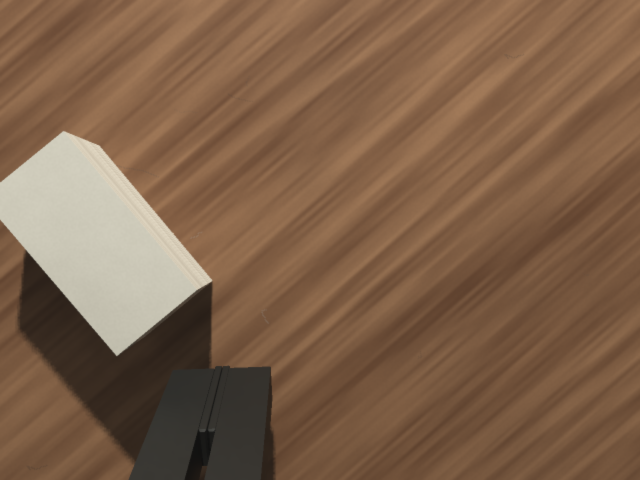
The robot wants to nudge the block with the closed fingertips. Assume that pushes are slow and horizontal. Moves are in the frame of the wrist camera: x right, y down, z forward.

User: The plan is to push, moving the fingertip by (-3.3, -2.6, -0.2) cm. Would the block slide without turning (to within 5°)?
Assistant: No

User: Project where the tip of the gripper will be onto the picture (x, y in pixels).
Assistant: (118, 301)

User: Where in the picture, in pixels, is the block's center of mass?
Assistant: (107, 243)

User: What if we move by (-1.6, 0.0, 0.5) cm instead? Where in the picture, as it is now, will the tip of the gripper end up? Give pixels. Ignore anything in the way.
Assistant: (179, 377)

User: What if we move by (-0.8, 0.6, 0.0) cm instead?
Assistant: (200, 399)
